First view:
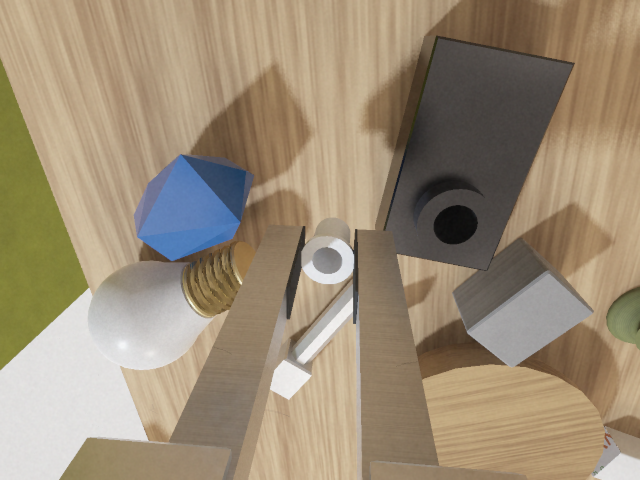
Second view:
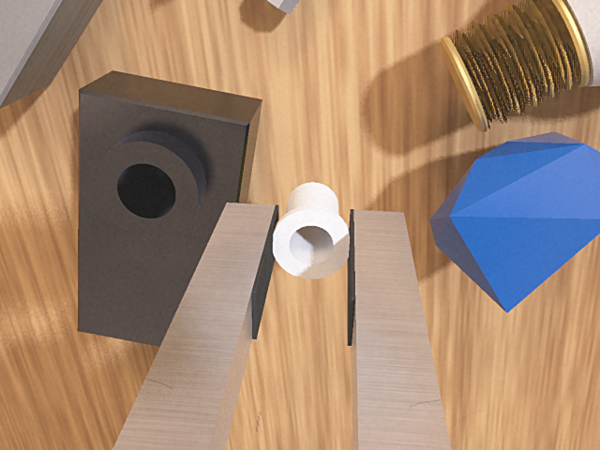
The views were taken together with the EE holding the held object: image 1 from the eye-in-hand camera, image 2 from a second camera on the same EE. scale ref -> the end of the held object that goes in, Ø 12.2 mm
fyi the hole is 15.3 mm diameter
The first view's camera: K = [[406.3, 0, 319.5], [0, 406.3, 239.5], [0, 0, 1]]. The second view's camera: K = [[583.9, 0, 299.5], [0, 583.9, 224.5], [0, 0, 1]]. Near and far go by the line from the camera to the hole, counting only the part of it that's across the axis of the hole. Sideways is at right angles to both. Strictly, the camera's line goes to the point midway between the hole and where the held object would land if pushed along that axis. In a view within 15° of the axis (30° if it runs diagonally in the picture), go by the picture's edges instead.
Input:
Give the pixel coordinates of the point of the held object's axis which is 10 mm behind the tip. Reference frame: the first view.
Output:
(330, 246)

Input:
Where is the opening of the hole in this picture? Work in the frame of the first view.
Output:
(455, 225)

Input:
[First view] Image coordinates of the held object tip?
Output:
(332, 233)

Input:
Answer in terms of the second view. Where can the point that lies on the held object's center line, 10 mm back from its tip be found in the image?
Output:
(311, 224)

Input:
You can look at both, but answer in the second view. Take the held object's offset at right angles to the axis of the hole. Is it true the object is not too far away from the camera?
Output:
Yes

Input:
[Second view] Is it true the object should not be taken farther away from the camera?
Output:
No

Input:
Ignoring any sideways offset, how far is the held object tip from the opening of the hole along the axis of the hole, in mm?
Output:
8.1 mm

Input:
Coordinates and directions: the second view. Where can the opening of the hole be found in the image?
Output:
(146, 191)

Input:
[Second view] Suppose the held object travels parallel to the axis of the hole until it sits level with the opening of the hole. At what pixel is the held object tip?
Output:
(314, 192)

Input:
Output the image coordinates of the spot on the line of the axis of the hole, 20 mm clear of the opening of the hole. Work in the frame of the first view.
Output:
(469, 251)

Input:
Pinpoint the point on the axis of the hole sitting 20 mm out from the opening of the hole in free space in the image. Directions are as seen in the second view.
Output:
(119, 225)

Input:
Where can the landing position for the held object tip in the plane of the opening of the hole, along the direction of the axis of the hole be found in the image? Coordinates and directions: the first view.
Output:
(333, 224)

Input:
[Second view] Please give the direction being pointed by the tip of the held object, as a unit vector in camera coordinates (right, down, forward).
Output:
[0.03, -0.44, 0.90]

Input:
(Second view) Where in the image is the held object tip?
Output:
(312, 206)

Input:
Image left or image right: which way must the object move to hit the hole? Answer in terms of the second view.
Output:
Image left
